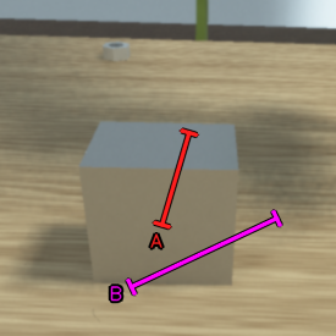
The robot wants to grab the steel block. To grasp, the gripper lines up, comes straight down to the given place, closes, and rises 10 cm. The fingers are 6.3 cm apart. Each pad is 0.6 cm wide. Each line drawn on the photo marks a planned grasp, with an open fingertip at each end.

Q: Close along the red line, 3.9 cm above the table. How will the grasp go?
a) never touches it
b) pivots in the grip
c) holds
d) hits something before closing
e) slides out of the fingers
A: c
